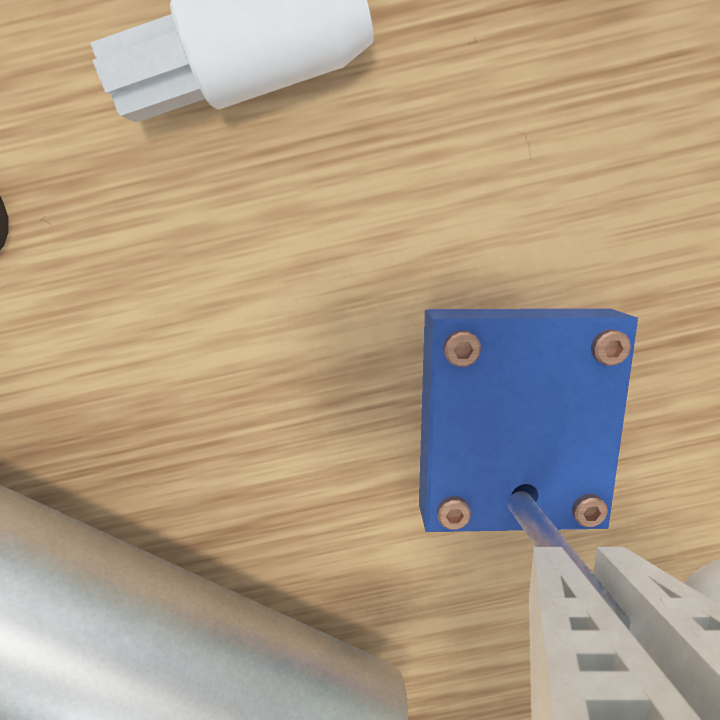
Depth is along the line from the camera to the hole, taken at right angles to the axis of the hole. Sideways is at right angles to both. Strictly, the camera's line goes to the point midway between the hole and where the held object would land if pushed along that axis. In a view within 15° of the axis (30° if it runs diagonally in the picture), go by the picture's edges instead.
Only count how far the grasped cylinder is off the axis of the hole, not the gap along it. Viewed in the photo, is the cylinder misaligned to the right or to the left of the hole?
Left
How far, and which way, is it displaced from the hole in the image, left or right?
2 mm left
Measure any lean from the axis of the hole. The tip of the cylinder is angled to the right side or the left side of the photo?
It is angled to the left side.
